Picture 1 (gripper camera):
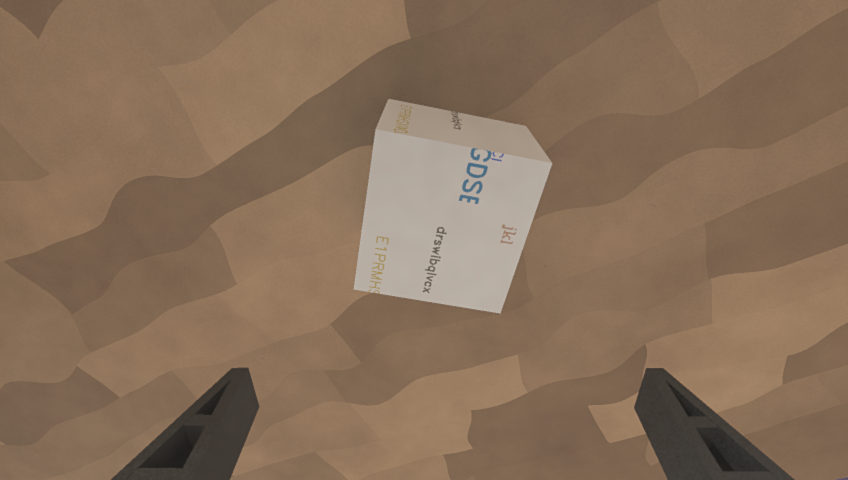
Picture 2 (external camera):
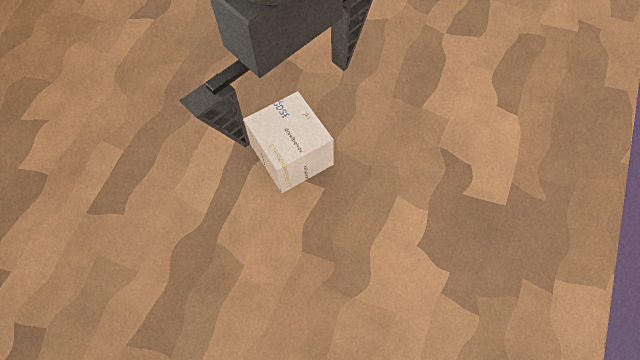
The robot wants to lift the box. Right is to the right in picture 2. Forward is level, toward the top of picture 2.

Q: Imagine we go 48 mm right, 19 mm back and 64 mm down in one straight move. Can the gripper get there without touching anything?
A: Yes
